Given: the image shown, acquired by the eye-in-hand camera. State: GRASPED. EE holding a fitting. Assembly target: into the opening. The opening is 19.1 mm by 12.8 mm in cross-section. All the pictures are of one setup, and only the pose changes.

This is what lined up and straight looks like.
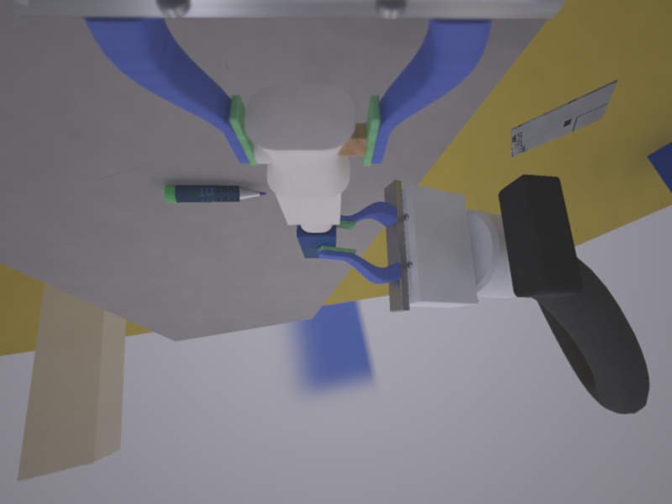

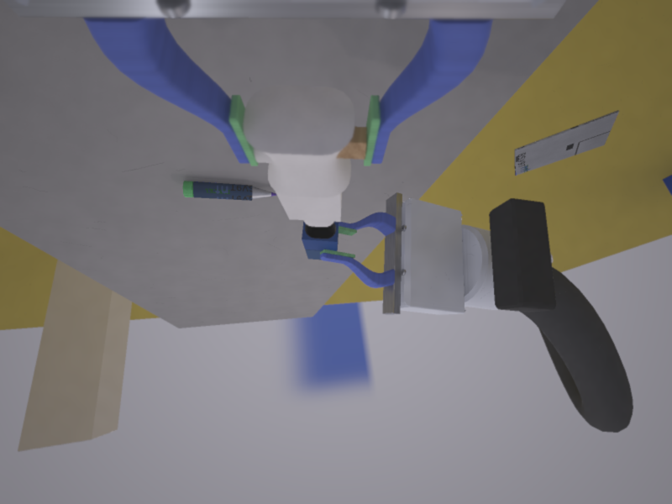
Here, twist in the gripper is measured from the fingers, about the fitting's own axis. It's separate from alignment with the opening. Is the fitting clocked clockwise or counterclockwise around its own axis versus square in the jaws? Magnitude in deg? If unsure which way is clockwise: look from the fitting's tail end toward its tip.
3° clockwise
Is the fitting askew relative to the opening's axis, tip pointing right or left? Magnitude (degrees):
1° right
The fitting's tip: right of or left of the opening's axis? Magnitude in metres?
0.0000 m
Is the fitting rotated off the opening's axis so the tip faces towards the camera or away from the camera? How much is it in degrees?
3° away
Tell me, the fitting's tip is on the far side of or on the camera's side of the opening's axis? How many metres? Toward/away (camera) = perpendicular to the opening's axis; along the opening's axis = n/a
0.0002 m to the far side
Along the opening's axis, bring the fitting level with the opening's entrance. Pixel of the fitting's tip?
(320,228)

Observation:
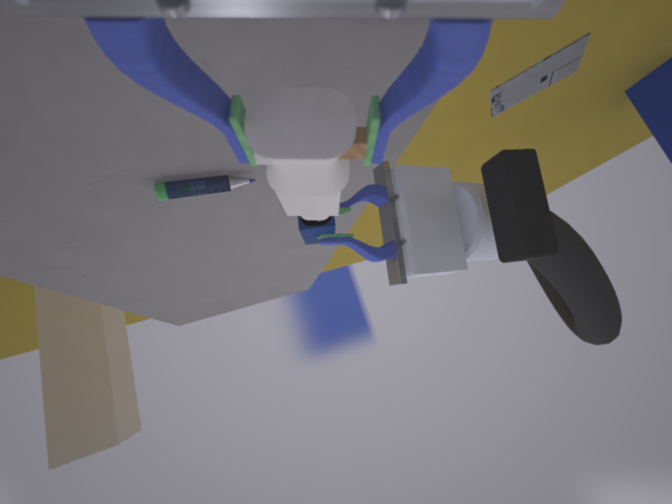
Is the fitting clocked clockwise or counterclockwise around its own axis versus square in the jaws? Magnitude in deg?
0°
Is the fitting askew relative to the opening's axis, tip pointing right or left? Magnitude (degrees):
0°
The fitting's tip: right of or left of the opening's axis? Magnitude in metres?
0.0001 m right
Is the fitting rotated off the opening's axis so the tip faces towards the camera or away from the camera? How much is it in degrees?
0°
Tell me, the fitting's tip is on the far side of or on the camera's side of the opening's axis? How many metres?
0.0002 m to the camera's side
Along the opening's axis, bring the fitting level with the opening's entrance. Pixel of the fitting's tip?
(316,215)

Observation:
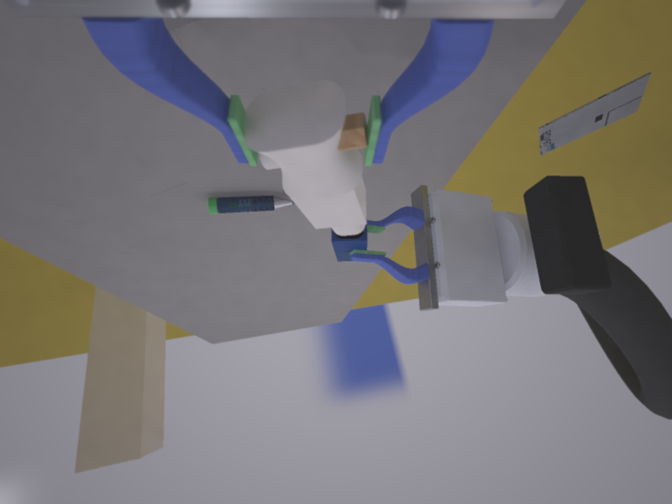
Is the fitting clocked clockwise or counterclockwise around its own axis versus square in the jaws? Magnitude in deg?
0°
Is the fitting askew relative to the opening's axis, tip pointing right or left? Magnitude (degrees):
8° right
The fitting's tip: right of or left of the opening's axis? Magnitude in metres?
0.0003 m right
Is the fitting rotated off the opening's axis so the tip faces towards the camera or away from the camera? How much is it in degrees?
2° towards
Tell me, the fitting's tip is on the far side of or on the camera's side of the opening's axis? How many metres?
0.0049 m to the camera's side
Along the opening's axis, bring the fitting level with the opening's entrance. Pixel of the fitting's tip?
(350,235)

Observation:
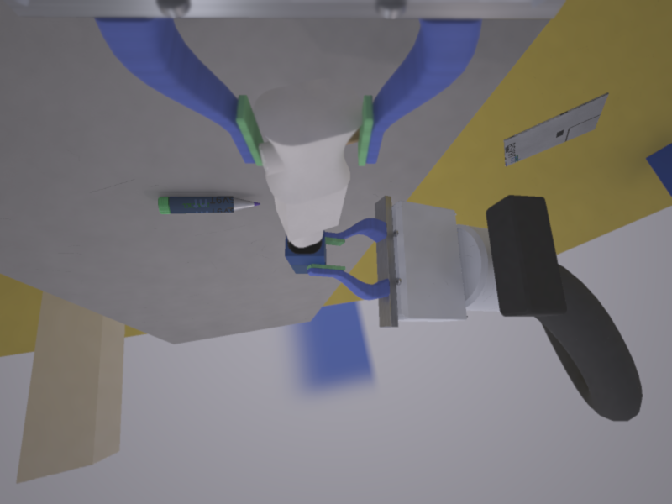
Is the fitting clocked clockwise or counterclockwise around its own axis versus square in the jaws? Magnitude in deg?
23° counterclockwise
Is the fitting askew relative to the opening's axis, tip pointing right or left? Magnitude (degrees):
8° left
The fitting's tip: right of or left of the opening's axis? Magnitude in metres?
0.0020 m right
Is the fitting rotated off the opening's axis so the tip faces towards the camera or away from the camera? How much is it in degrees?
5° towards
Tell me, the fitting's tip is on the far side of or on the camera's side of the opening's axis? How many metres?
0.0015 m to the far side
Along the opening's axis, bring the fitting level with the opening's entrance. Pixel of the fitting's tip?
(307,239)

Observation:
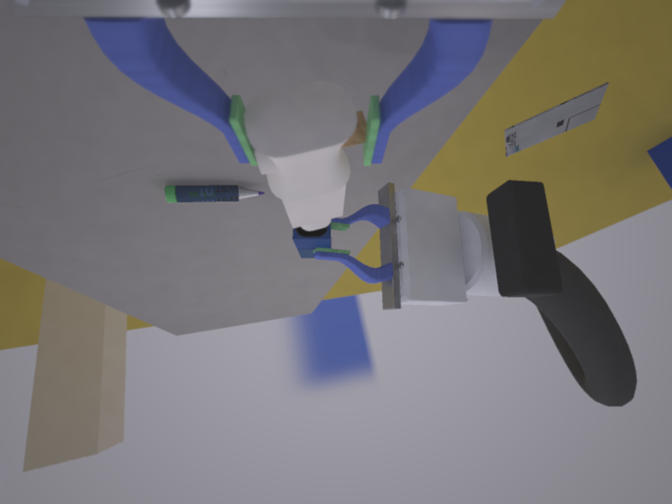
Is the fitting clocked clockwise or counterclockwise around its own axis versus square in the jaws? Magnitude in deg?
15° counterclockwise
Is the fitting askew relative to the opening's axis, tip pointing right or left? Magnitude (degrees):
1° left
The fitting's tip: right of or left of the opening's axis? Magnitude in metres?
0.0028 m right
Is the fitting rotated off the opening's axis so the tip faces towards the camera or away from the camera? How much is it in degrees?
1° away
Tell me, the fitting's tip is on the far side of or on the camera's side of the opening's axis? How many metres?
0.0003 m to the far side
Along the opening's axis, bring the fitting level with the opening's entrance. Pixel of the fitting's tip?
(316,224)

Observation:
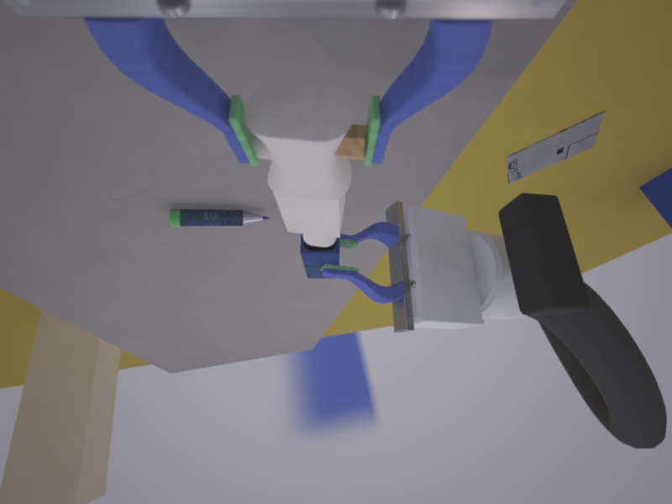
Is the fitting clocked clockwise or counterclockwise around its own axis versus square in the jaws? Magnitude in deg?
8° clockwise
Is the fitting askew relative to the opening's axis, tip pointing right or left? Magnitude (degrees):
1° right
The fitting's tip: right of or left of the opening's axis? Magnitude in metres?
0.0000 m
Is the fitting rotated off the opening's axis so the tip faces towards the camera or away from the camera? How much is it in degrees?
2° towards
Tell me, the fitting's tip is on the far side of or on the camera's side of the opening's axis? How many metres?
0.0001 m to the camera's side
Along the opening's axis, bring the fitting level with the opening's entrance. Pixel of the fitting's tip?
(320,240)
